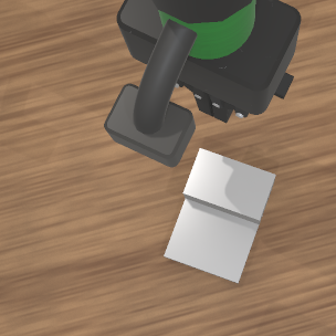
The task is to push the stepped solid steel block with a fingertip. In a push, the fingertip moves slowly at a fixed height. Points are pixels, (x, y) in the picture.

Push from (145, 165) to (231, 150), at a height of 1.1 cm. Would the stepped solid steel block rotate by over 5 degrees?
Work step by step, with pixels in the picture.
In the picture, it goes mostly right.
The center of mass is at (224, 202).
The push's line passes above the center of mass.
Pushing right, above the center of mass, turns it clockwise.
Answer: Yes
